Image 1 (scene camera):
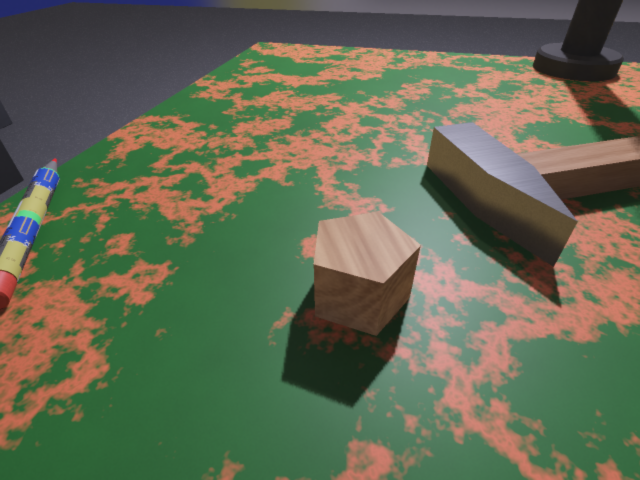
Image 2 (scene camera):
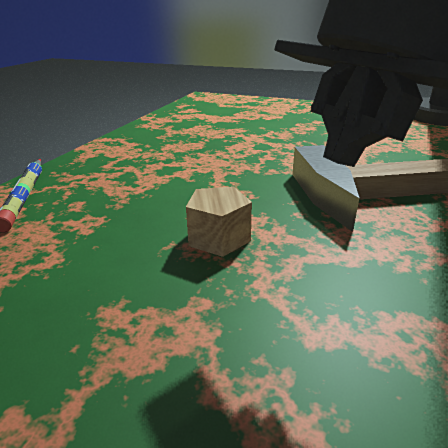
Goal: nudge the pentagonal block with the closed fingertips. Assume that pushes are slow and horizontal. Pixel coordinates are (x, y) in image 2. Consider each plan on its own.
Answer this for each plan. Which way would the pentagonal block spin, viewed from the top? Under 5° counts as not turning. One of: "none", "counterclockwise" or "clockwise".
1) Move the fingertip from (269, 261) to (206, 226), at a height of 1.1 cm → clockwise
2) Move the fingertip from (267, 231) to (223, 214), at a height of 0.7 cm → counterclockwise
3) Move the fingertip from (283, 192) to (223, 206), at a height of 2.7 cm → none
